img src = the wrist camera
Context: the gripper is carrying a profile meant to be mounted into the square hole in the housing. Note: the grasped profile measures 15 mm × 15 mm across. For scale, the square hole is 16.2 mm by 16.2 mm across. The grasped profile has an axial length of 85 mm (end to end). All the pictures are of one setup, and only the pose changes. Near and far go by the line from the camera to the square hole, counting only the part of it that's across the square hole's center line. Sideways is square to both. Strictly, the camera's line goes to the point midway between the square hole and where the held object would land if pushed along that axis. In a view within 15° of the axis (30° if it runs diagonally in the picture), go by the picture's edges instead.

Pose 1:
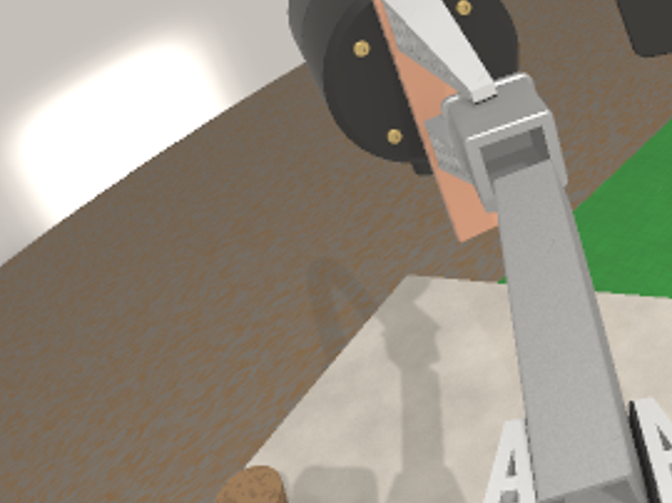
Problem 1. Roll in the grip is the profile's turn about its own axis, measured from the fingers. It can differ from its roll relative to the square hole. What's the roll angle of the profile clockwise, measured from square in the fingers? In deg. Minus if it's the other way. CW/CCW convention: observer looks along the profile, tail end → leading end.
-14.1
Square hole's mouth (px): (518, 164)

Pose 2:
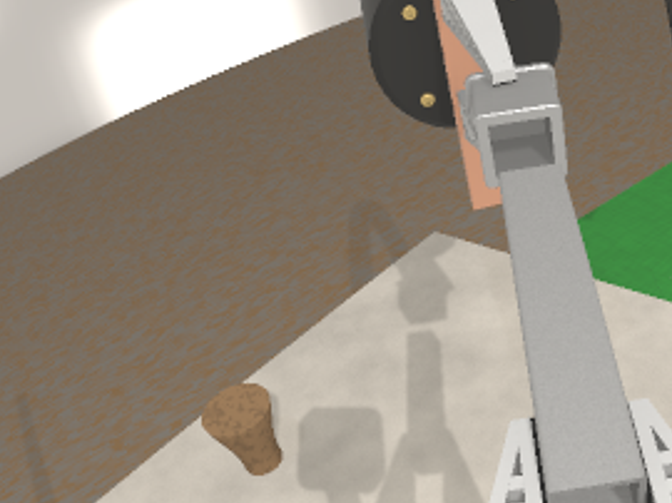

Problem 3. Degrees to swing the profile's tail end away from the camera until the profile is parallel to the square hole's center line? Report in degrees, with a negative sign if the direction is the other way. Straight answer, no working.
0.0

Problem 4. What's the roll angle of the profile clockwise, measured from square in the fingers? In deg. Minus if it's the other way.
0.0
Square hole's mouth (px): (522, 148)

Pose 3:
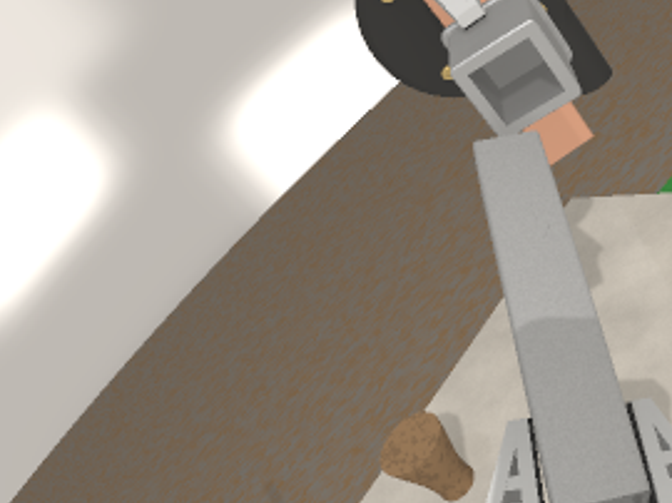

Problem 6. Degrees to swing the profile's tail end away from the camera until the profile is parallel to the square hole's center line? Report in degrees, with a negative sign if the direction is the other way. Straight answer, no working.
-9.6

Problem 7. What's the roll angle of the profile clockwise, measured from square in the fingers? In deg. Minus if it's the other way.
0.3
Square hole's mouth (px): (517, 82)

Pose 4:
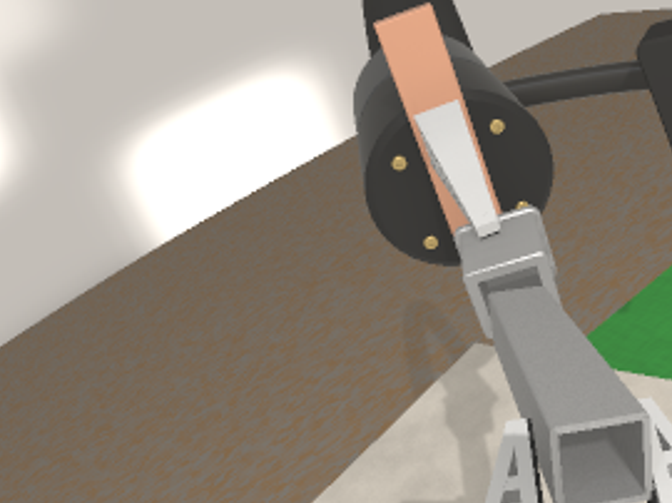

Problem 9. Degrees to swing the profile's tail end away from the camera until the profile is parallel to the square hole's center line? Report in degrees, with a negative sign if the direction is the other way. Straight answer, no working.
21.1

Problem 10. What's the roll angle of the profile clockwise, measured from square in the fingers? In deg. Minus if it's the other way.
2.7
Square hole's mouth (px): (515, 298)

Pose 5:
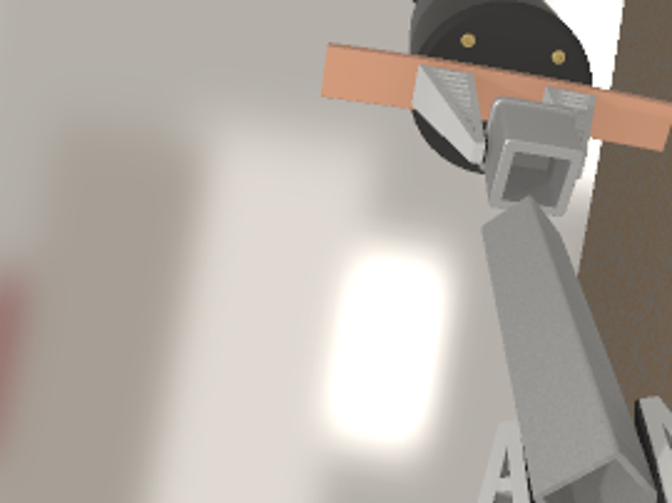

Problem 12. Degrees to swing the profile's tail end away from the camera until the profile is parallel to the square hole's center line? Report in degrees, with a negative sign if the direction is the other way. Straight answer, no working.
8.8

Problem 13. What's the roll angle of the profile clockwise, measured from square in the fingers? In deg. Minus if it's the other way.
-25.9
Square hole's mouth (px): (536, 180)

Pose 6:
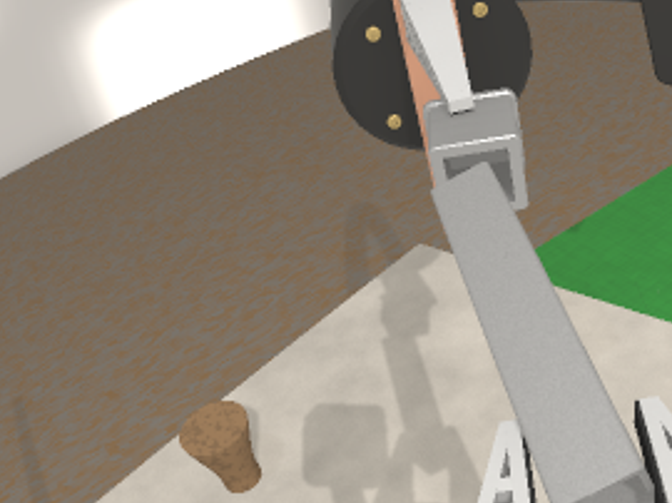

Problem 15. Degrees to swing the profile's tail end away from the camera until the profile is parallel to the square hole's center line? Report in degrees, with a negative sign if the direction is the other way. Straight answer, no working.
-1.6

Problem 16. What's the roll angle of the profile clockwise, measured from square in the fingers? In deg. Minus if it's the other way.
-15.5
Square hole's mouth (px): (479, 180)

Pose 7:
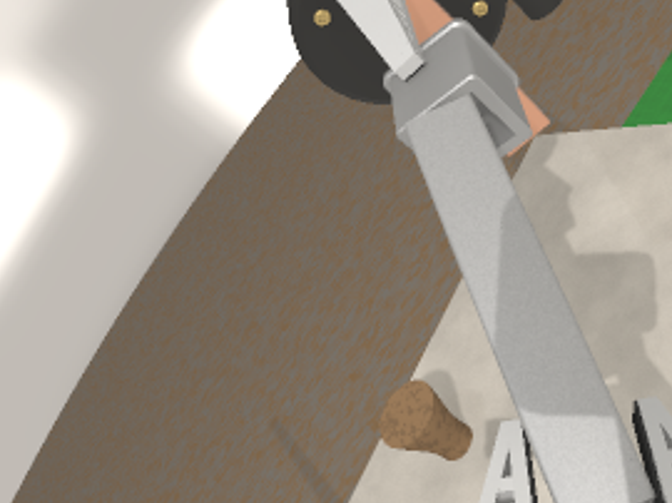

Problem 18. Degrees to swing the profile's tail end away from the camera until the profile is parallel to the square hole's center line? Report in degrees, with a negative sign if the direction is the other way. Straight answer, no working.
-14.0

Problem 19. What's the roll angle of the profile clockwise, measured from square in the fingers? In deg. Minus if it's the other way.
-7.0
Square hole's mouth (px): (465, 134)

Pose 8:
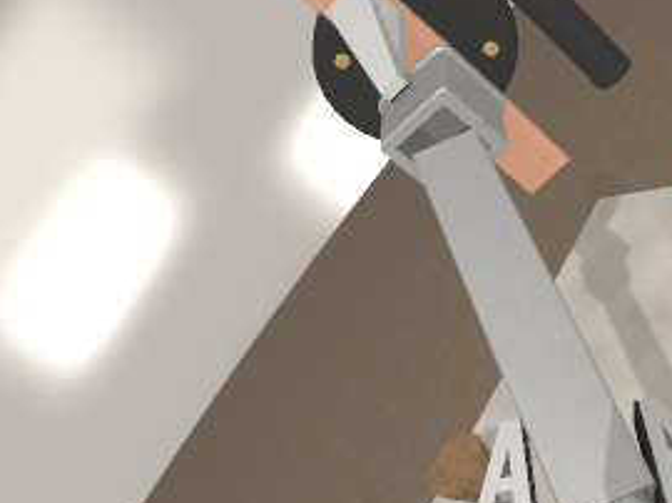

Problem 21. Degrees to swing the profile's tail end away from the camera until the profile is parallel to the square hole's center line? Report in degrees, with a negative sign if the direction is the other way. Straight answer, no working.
-10.5

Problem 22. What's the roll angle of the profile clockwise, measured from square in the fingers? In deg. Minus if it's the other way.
-6.3
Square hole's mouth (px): (443, 147)
